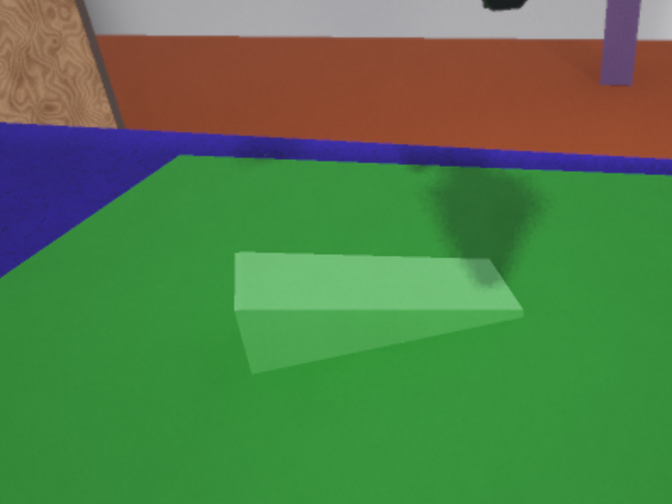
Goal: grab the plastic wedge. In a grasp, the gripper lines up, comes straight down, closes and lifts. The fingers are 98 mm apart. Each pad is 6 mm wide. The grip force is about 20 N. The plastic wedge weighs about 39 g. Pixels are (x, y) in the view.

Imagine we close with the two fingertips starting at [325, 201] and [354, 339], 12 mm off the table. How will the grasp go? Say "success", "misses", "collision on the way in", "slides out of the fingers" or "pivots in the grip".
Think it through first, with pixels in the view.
Way in: clear.
The fingers overlap it by 6 mm from their tips.
Width at the pads: 33 mm
Once gripped, the pads press on it head-on.
Weight: about 39 g
Center of mass: [346, 301], 1 mm horizontally from the middle of where it's gripped
The pads can hold that.
Answer: success
